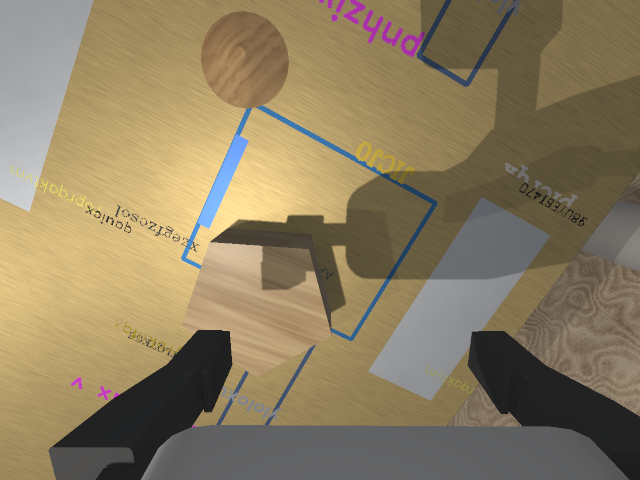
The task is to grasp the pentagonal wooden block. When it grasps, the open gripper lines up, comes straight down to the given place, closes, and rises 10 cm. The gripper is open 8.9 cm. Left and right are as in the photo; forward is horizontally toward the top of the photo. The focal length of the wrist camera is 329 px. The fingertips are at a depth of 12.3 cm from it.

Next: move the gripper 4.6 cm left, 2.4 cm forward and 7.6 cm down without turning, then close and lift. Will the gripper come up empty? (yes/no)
no

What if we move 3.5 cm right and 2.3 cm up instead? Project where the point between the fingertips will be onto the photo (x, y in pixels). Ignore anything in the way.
(470, 391)

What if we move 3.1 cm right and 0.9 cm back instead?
(430, 368)
